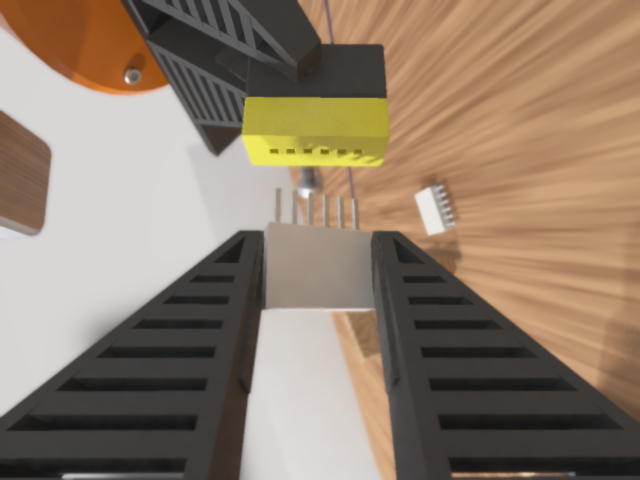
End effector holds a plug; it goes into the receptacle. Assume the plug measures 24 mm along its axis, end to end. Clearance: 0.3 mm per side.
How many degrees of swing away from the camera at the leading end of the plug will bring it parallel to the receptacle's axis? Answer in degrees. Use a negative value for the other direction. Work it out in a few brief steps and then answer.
If it were straight, the plug would be seen about 65° from end-on
It's seen about 67° from end-on
Its rear end leans 67 - 65 = 2° further from the camera, so its leading end points nearer to the camera
Final answer: 2

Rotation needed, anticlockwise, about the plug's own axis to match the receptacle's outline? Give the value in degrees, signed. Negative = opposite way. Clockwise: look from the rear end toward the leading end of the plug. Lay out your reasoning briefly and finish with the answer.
Across its leading end, its midline runs from (275, 188) to (357, 199)
Matched to the receptacle, that would run from (274, 194) to (361, 193)
So it's rolled about 20° clockwise
Final answer: 20

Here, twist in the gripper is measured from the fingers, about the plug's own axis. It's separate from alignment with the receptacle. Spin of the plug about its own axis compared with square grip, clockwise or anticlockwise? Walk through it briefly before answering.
Across its leading end, its midline runs from (275, 188) to (357, 199)
Square in the fingers, that would run from (274, 194) to (361, 193)
So it's rolled about 20° clockwise
Final answer: Clockwise

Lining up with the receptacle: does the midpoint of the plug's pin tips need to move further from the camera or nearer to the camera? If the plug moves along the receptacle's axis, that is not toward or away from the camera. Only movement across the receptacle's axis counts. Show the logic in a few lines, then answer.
Leading end at (318, 194), receptacle at (316, 151)
Gap along the axis ≈ 7.4 mm
Pushed straight in, it lands at (318, 163)
Its miss has a component of 11.6 px further from the camera
Scale that way ≈ 2.46 px/mm
Offset = 11.6 / 2.46 = 4.7 mm
Final answer: Nearer
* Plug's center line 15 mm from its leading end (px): (319, 263)
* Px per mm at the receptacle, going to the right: 4.8
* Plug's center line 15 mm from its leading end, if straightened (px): (317, 262)
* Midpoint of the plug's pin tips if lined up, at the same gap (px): (316, 184)
